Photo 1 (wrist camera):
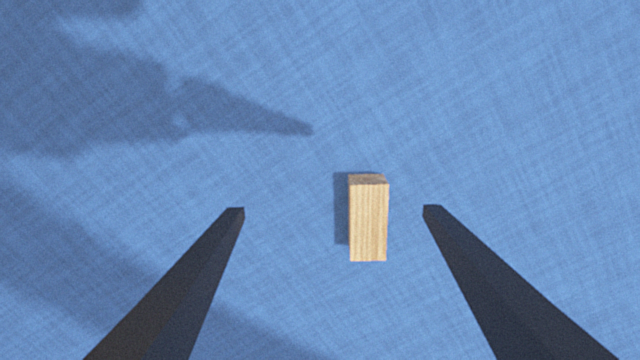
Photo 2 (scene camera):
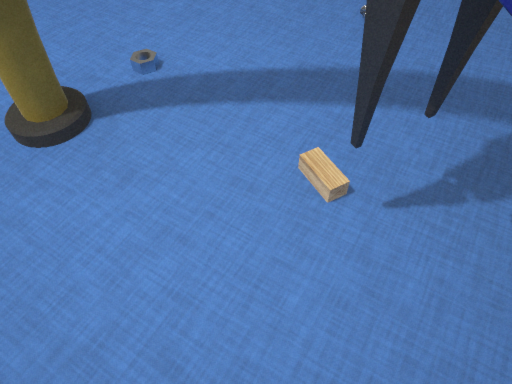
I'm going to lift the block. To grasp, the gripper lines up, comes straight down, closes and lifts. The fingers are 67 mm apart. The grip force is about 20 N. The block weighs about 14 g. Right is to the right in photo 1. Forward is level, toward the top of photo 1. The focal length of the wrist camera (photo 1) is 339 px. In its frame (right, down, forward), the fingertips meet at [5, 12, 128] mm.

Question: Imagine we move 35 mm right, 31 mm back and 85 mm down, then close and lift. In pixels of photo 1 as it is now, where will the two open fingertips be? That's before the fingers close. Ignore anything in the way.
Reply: [331, 199] and [435, 197]

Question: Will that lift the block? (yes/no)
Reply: yes

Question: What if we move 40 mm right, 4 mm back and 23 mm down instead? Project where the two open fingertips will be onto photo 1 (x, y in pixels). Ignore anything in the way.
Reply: [345, 199] and [496, 197]

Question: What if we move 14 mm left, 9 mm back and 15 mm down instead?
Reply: [222, 216] and [378, 214]

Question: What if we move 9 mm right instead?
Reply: [268, 212] and [446, 210]

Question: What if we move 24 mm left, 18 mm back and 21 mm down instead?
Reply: [204, 228] and [352, 226]
